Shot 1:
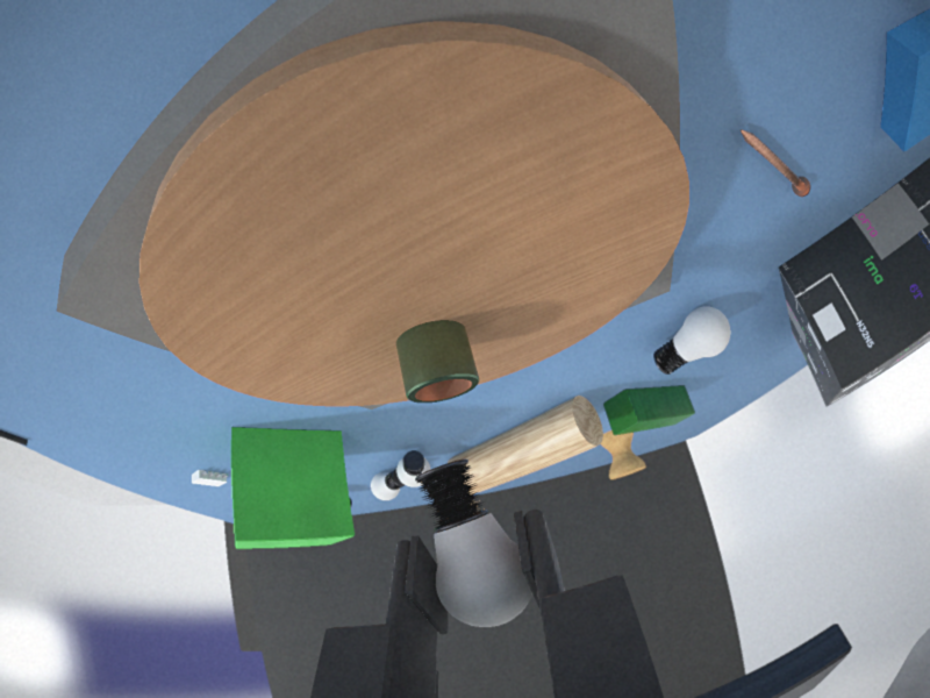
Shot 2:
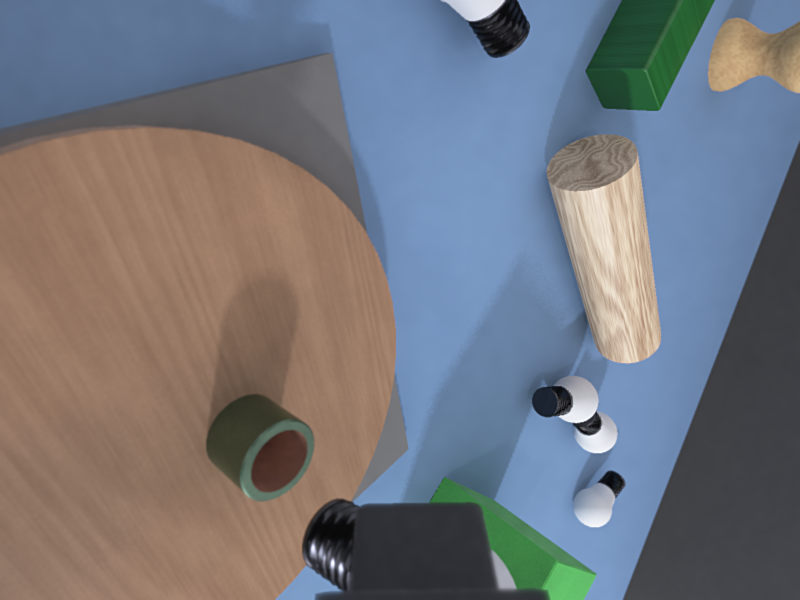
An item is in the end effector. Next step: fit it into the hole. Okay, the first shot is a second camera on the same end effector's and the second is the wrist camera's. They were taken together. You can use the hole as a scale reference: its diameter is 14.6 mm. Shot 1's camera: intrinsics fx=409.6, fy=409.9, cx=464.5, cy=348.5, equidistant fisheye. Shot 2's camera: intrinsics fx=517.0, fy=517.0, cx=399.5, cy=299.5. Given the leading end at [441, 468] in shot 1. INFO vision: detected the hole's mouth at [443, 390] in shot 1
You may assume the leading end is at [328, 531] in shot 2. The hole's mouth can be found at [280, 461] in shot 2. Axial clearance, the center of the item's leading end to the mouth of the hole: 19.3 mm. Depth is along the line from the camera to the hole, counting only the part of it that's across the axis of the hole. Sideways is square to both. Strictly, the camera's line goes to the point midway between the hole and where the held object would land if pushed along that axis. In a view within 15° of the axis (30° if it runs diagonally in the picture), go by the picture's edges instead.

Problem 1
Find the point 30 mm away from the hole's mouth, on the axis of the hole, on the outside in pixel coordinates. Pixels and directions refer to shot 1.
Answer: [472, 507]

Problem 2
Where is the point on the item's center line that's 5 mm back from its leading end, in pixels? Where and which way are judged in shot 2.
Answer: [345, 543]

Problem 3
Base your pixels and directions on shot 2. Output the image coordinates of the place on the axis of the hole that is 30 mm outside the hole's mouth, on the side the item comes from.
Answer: [375, 537]

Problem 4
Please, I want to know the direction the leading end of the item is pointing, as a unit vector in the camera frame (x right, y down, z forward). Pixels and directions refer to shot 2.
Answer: [-0.75, -0.14, 0.64]

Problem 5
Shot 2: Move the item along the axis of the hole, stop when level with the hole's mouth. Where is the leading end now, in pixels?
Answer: [272, 483]

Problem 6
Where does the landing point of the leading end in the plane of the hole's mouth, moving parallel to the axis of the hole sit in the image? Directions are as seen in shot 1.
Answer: [423, 393]

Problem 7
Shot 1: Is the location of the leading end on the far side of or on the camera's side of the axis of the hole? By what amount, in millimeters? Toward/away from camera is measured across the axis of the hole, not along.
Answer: Camera's side, 1.6 mm
